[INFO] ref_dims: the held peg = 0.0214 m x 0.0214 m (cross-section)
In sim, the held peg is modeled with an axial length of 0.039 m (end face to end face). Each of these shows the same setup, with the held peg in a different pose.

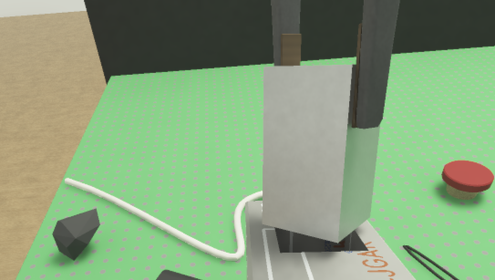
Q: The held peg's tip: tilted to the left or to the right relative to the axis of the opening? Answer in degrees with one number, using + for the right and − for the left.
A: -1
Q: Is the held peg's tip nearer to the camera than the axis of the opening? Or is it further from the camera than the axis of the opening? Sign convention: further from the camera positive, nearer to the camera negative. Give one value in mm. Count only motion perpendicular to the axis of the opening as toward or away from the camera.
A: 0.0
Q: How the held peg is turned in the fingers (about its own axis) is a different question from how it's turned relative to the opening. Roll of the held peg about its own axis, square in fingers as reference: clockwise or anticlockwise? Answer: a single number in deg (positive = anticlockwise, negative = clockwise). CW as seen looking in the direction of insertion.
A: 23
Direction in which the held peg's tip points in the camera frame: [0.02, 0.94, 0.35]

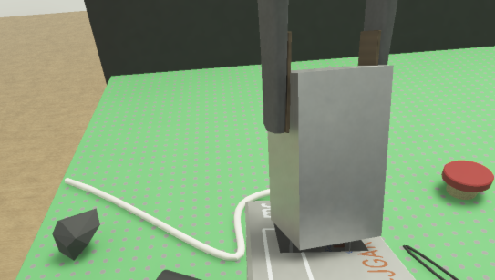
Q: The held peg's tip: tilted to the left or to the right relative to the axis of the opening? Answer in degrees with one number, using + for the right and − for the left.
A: 2
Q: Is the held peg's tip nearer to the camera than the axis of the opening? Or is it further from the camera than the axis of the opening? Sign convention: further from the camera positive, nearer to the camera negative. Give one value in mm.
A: -2.8
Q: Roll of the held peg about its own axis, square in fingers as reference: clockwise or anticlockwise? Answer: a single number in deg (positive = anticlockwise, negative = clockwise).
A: -12
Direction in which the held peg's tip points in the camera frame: [0.07, 0.93, 0.36]

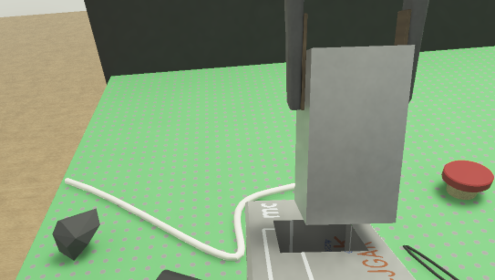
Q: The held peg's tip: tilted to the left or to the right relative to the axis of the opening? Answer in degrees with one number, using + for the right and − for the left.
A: 0
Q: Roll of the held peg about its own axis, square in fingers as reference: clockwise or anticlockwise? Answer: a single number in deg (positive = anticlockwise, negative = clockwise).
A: 0
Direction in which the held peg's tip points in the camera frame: [0.03, 0.95, 0.32]

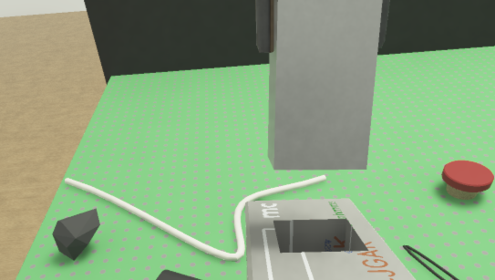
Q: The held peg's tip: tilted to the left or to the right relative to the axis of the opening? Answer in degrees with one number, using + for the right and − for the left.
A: -1
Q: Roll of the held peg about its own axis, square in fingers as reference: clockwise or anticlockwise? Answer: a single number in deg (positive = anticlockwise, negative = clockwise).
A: 0
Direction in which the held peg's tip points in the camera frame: [0.01, 0.96, 0.30]

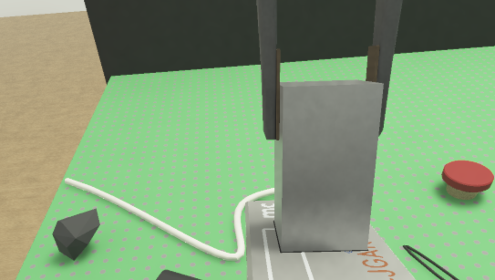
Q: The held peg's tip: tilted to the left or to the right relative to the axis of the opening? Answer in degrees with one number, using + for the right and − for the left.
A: 0
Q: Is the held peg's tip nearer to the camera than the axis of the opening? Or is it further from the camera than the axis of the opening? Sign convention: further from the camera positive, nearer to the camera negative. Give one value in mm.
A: 0.0
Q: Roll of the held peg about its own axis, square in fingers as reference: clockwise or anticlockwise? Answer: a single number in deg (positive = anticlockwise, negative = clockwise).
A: 0
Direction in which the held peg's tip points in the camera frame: [0.03, 0.93, 0.36]

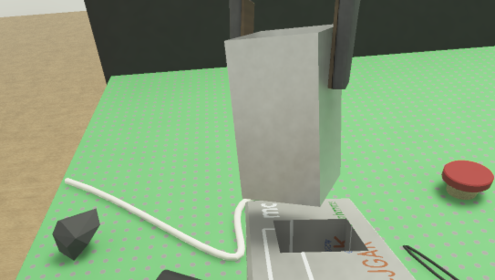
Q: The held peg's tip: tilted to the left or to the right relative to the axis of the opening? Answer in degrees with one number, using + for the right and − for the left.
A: 3
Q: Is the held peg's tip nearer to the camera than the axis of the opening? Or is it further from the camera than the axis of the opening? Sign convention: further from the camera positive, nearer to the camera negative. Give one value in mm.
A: 5.2
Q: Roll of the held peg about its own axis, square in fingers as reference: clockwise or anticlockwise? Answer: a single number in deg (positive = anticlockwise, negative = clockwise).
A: 0
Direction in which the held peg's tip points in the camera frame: [0.11, 0.88, 0.46]

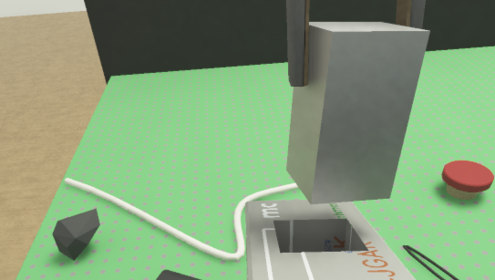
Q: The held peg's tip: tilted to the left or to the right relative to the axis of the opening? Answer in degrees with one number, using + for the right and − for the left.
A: -5
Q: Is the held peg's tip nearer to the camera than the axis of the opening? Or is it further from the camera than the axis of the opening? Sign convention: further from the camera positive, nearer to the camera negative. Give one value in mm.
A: 6.6
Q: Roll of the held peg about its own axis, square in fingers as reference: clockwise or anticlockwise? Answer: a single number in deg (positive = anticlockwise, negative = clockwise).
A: 7
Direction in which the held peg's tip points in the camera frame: [-0.01, 0.86, 0.51]

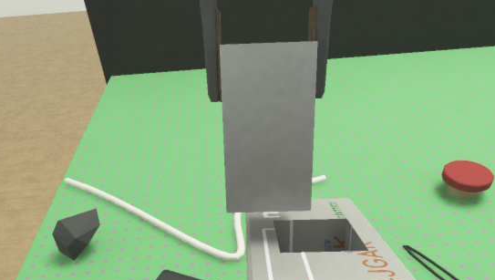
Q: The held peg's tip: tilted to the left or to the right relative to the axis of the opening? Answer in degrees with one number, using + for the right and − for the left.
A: 0
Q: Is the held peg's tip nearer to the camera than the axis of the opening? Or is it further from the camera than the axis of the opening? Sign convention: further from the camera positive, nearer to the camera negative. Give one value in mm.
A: 3.0
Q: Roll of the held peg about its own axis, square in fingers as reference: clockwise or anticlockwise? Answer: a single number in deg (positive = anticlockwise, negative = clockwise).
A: 0
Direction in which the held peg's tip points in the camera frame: [0.03, 0.93, 0.36]
